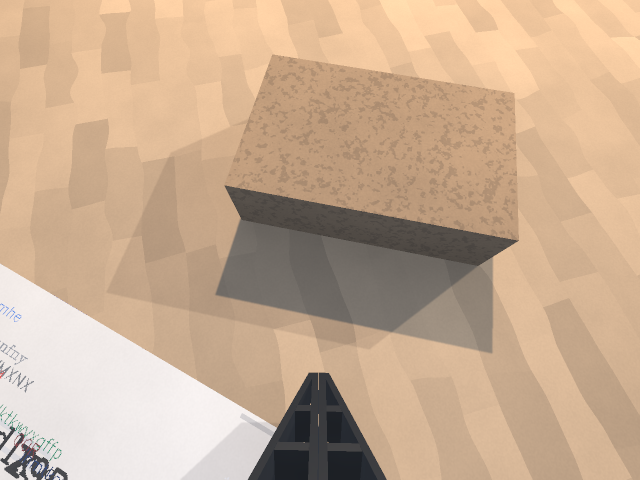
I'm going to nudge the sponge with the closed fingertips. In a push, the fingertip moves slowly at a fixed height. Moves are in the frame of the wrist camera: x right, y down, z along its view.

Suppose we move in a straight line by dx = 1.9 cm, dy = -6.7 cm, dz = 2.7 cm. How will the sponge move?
It slides along with almost no turn.

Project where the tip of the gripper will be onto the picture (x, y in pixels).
(365, 192)

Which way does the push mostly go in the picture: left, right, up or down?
up

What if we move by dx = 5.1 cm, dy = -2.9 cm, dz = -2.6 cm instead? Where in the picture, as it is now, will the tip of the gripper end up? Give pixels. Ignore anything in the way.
(523, 314)

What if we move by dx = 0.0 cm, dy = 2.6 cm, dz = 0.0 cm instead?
(318, 461)
